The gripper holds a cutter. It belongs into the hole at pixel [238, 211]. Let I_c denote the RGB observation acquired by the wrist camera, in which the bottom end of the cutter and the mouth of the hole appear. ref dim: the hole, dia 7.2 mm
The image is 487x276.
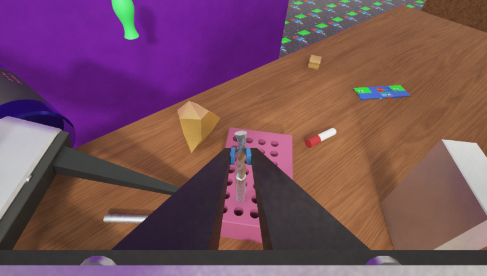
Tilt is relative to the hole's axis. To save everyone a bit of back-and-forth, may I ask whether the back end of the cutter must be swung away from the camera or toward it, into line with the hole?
Away
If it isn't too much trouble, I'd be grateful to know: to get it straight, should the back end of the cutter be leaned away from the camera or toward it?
Away
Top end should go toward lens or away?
away
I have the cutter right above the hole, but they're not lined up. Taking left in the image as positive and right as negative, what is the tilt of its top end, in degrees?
2°
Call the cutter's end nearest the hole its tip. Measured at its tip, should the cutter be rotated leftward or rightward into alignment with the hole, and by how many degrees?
Leftward, 2°
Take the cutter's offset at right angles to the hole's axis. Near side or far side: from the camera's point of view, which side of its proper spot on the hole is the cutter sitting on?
Far side
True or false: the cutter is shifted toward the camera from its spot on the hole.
False
